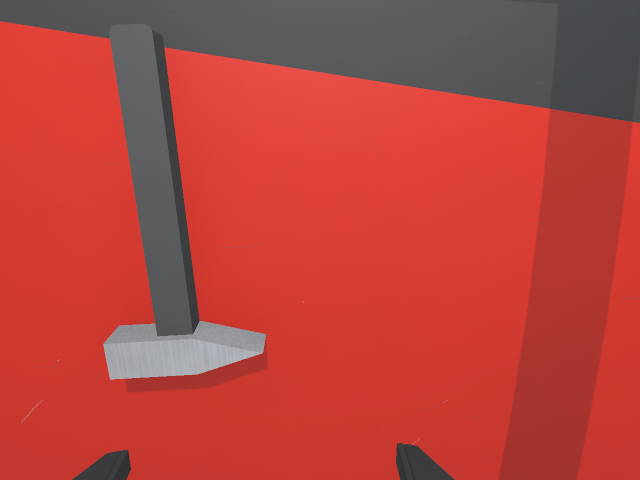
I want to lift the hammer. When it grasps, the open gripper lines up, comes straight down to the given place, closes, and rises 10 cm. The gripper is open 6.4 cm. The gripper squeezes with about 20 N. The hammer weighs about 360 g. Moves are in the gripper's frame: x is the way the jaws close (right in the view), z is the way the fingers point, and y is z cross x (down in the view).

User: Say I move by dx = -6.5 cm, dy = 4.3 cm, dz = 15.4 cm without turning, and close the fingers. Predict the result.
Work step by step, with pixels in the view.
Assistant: Open fingertips: [123, 327] and [232, 325]
Their height above the table: 2.1 cm
Way in: clear.
Between the pads: nothing. They close 0.3 cm short of it.
Answer: The fingers miss it, and close on air.

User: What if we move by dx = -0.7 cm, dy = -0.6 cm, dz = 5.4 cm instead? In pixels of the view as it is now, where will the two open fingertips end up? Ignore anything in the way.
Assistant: [164, 331] and [346, 328]

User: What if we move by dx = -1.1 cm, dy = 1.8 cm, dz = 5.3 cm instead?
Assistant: [158, 392] and [335, 388]

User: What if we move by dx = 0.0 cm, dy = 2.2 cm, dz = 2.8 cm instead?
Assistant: [171, 449] and [375, 445]

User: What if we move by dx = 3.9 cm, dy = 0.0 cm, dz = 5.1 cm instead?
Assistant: [296, 347] and [476, 344]
